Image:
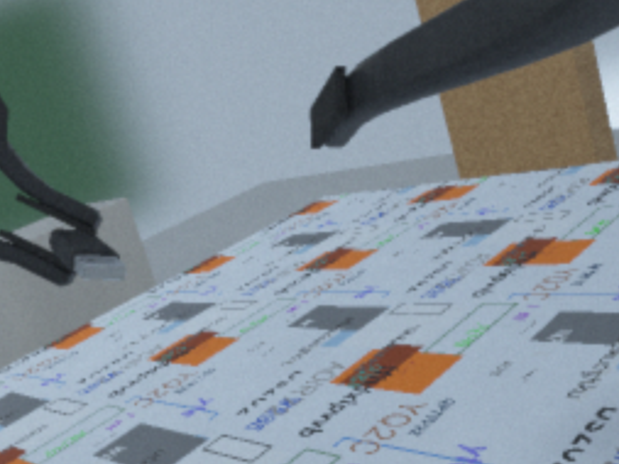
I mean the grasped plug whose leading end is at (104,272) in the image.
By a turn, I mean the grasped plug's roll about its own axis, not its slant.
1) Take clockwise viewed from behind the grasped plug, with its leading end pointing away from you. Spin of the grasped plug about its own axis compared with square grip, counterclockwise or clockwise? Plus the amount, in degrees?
Clockwise, 21 deg
